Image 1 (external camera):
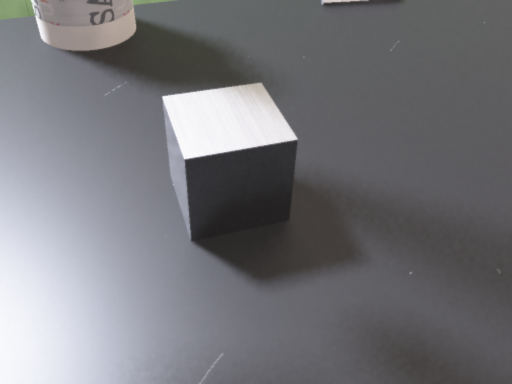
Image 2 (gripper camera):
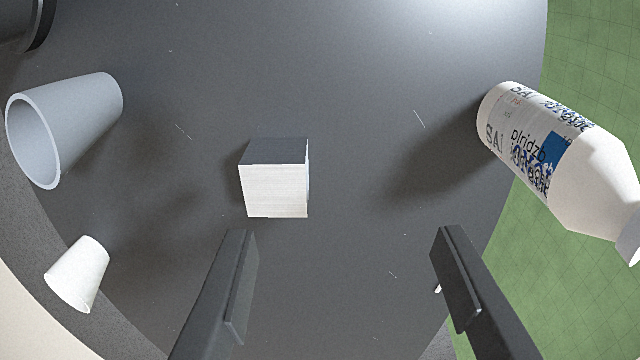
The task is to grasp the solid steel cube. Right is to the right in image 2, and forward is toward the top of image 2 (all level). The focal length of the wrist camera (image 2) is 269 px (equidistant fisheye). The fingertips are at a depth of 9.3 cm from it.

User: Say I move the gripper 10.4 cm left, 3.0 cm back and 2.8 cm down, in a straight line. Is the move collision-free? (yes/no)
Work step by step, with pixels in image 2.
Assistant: Path of the gripper's tip: [348, 245] to [155, 239]
Height above the table: 10.9 cm to 8.1 cm
Nothing is in the way.
Answer: yes
